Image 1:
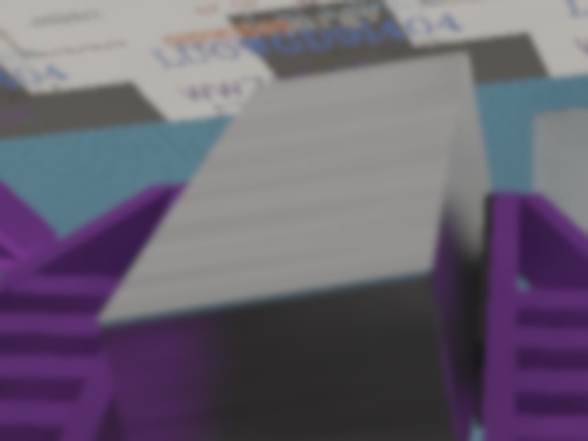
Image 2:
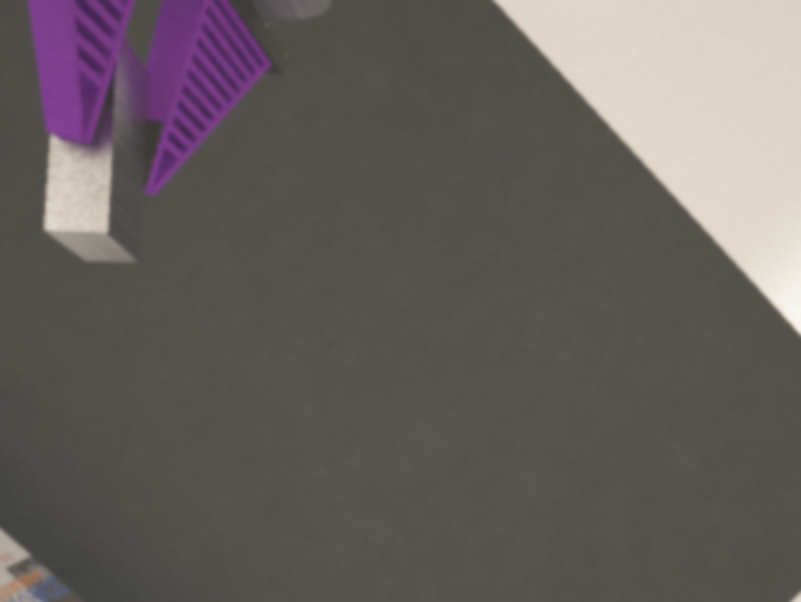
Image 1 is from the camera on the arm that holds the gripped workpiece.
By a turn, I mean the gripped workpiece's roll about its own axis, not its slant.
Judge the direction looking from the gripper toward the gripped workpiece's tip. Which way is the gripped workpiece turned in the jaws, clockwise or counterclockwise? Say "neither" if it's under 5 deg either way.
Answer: Counterclockwise
